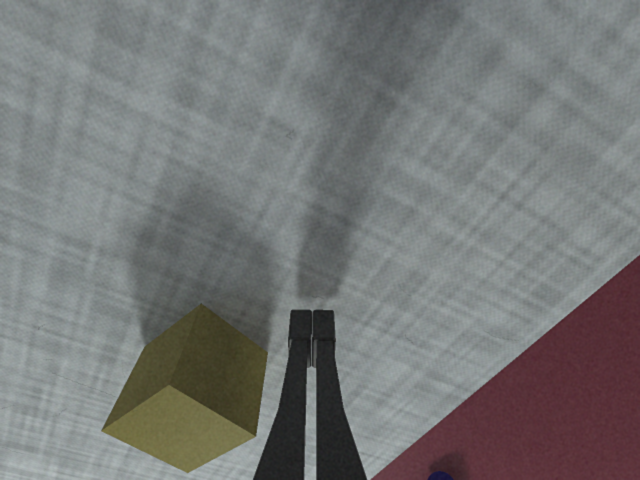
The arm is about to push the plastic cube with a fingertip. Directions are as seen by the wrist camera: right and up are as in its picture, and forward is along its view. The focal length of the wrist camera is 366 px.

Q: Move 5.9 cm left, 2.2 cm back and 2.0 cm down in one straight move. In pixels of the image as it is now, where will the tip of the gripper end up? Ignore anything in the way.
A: [121, 404]

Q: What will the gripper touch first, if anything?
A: The plastic cube
